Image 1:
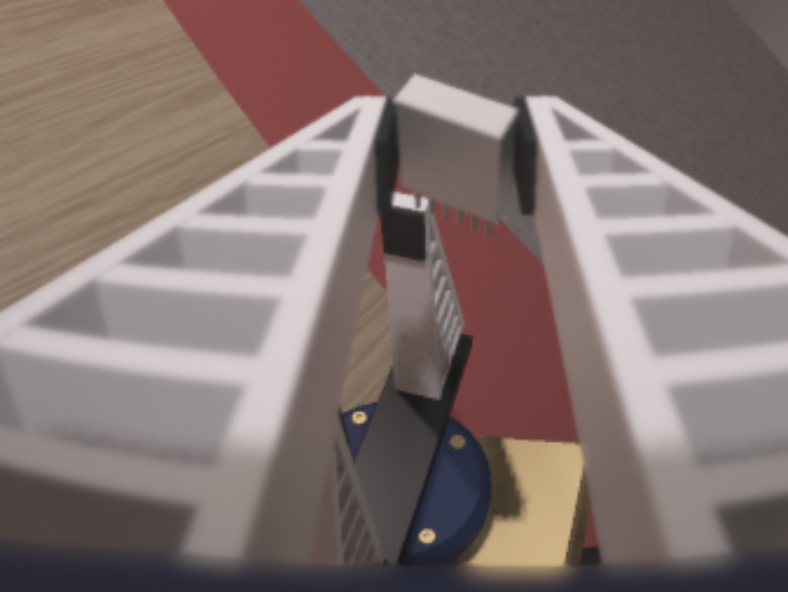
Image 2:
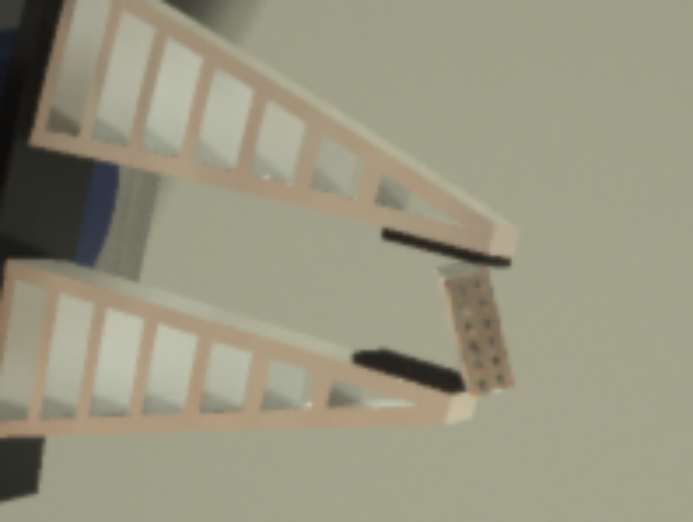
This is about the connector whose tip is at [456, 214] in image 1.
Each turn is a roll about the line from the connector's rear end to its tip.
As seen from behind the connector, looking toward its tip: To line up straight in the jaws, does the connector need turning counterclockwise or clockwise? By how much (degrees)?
27.0° counterclockwise
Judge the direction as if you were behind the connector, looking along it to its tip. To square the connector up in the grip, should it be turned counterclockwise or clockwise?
Counterclockwise
